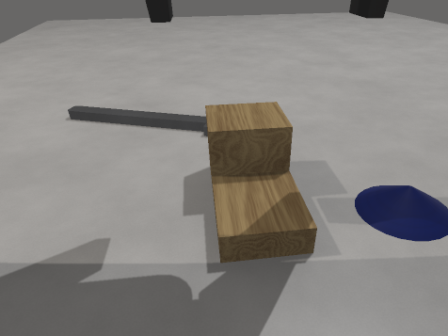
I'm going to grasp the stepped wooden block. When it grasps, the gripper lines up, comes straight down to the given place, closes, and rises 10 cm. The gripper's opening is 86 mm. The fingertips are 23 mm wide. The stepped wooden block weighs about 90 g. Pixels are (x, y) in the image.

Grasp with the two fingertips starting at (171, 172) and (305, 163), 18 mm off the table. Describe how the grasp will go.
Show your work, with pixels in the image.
Way in: clear.
The fingers overlap it by 28 mm from their tips.
Width at the pads: 48 mm
Once gripped, the pads press on it head-on.
Weight: about 90 g
Center of mass: (249, 167), 1 mm horizontally from the middle of where it's gripped
The pads can hold that.
Answer: It's held firmly, and lifts cleanly.
